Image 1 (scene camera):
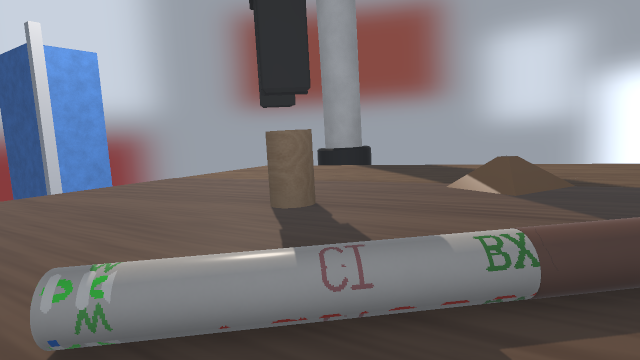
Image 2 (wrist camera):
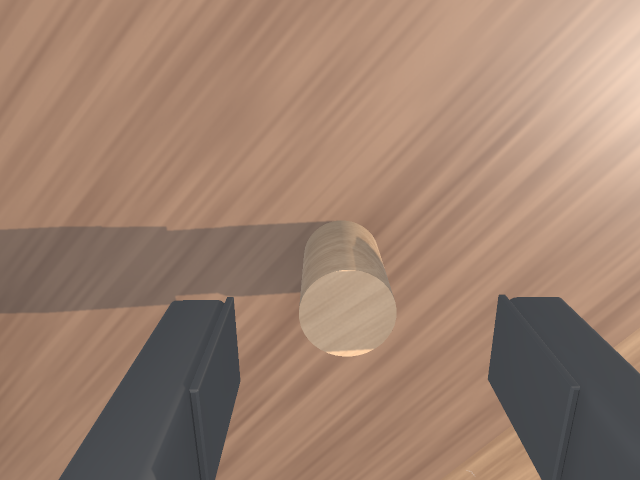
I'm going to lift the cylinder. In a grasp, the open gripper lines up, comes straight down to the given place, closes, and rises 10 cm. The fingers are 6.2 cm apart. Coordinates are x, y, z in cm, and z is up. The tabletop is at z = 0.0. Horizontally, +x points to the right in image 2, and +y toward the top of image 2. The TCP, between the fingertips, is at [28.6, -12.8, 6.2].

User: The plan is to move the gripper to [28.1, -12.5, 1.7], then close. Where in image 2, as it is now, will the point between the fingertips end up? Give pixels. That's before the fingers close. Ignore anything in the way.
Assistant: [336, 257]

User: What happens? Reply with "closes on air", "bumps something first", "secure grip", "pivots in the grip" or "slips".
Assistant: secure grip

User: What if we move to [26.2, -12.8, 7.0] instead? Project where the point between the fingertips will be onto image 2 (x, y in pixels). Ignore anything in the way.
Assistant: [263, 358]

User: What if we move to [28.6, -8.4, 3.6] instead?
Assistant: [361, 140]

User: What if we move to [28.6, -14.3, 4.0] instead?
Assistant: [356, 343]

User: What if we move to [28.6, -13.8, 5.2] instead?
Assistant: [360, 352]

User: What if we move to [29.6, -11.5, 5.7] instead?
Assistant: [406, 280]

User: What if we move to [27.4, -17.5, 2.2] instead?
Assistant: [315, 392]

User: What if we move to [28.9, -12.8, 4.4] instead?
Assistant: [370, 304]

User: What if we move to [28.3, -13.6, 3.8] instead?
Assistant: [347, 319]
